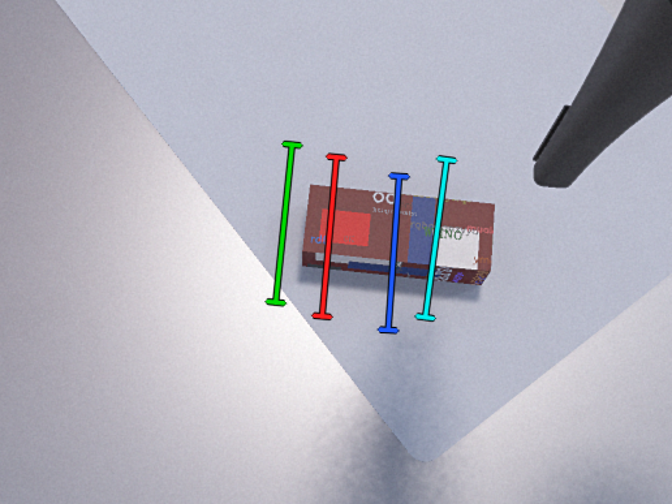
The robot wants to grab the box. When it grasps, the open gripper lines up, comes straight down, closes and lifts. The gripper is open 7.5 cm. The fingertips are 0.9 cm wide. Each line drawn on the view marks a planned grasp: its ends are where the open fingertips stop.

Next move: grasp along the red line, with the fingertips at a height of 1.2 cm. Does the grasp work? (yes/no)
yes
